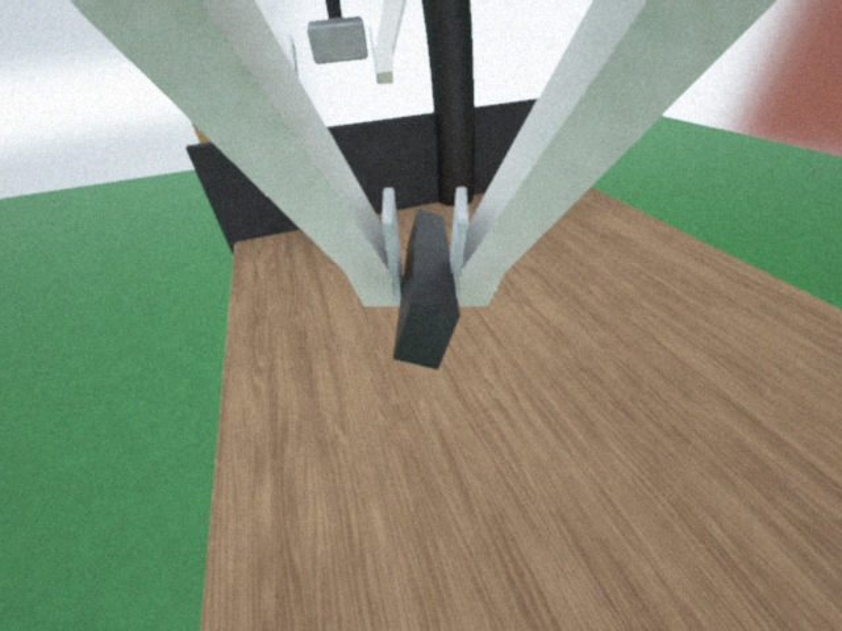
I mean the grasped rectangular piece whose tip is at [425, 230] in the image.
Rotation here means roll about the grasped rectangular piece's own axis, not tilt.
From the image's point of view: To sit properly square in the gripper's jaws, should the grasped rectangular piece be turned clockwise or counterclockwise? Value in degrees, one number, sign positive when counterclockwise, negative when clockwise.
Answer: 17
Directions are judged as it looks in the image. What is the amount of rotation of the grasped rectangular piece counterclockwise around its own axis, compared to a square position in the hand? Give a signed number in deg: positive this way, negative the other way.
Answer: -17
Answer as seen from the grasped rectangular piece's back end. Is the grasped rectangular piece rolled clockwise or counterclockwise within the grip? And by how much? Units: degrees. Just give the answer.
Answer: clockwise, 17 deg
